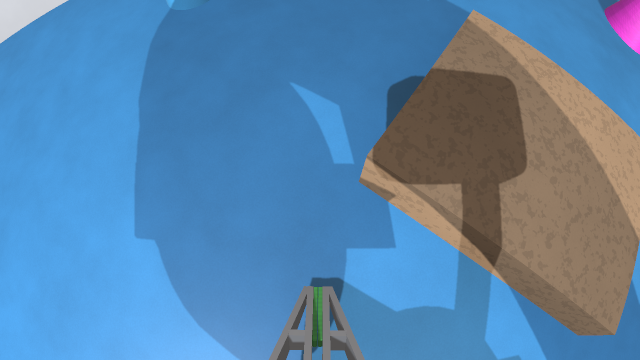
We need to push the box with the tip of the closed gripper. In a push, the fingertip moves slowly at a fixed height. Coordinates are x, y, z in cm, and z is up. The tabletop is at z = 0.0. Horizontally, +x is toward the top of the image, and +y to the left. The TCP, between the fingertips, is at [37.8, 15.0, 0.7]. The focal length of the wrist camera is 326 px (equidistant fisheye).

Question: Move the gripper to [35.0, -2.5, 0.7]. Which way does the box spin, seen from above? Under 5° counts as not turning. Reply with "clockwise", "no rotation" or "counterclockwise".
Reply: counterclockwise
